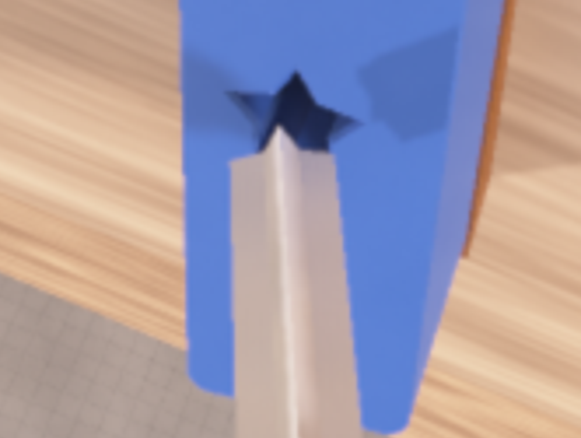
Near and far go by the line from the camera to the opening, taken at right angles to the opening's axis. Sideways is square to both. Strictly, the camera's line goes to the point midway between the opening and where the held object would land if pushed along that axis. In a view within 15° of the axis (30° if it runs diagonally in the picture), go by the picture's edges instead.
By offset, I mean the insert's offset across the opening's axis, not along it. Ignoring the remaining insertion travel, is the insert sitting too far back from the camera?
Yes.
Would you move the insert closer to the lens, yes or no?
Yes
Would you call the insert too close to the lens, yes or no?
No
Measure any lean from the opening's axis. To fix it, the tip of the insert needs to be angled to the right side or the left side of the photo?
It needs to be angled to the right side.
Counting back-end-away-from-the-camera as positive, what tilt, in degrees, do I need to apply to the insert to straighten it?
11 degrees
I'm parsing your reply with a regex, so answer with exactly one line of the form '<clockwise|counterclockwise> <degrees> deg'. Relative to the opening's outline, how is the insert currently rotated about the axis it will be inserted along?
counterclockwise 7 deg
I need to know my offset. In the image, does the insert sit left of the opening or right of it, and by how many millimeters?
Right of it, 1.0 mm
